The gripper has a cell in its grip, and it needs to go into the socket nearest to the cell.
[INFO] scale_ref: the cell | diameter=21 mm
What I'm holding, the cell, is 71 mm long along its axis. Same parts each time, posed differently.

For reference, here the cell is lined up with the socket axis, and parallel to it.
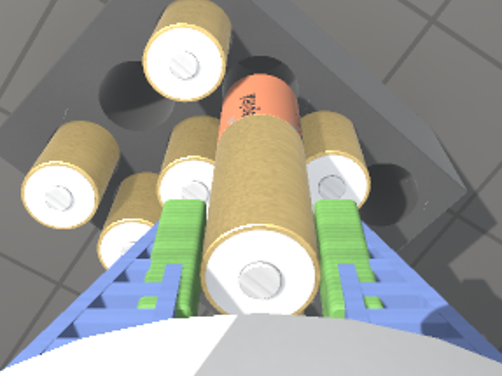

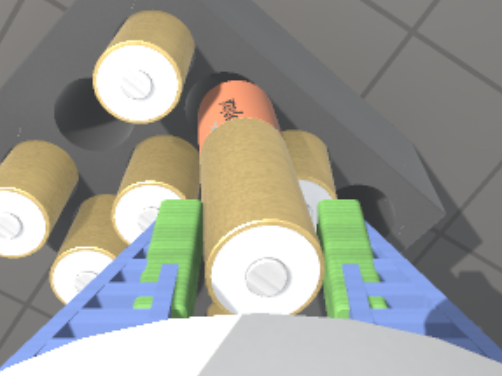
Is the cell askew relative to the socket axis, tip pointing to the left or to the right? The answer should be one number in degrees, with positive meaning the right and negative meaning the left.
-6
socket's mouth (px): (225, 109)
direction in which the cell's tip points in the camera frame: [-0.11, -0.28, 0.95]

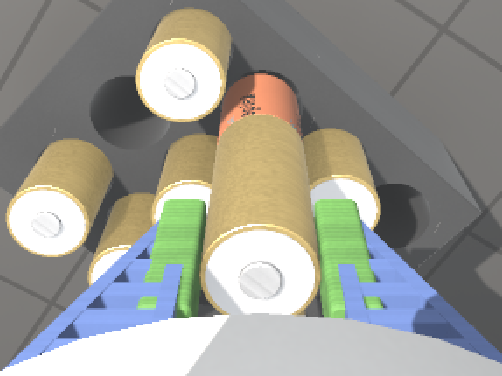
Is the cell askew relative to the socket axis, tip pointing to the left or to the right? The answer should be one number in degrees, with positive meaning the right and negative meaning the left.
0
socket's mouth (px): (262, 108)
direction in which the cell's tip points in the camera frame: [0.00, -0.31, 0.95]

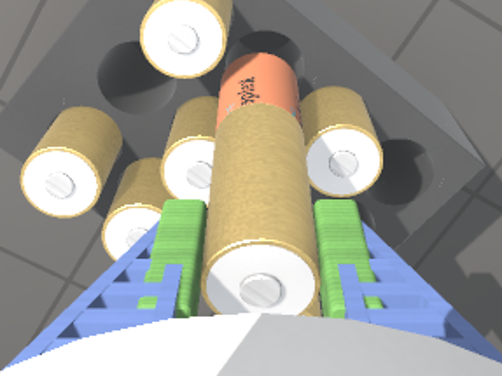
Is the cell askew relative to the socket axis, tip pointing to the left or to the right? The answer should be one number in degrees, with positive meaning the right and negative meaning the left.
0
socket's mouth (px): (264, 68)
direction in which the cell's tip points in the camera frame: [-0.01, -0.43, 0.90]

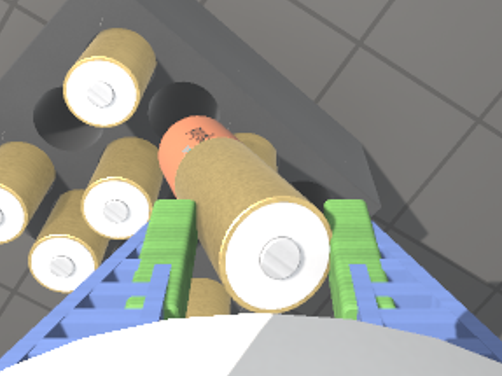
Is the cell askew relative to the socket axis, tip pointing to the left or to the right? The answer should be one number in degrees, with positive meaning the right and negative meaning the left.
-14
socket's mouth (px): (183, 114)
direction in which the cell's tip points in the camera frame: [-0.30, -0.09, 0.95]

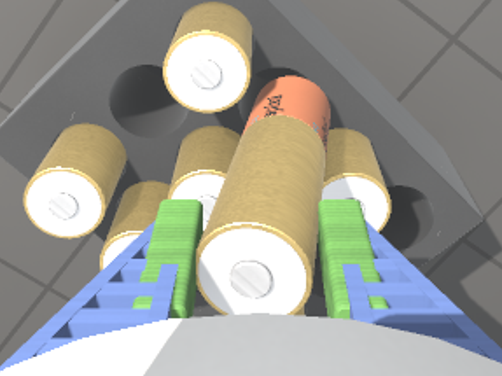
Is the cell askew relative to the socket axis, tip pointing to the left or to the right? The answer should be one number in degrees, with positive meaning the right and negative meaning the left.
+8
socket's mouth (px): (278, 104)
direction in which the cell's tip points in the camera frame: [0.15, -0.30, 0.94]

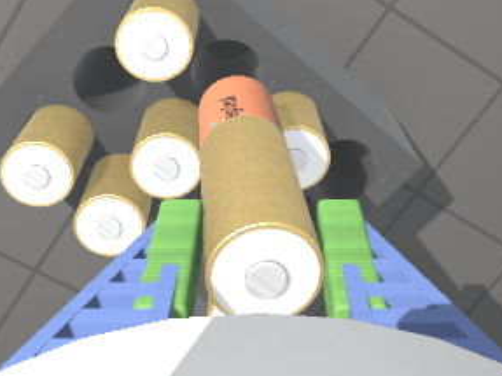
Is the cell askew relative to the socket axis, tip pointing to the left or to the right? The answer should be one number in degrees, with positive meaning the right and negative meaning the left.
-4
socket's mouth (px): (227, 73)
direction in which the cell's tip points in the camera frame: [-0.11, -0.30, 0.95]

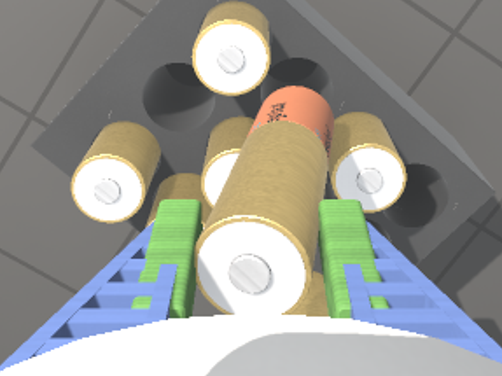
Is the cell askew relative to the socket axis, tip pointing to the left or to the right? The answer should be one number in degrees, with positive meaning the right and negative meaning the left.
+10
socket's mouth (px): (296, 92)
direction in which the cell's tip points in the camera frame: [0.17, -0.25, 0.95]
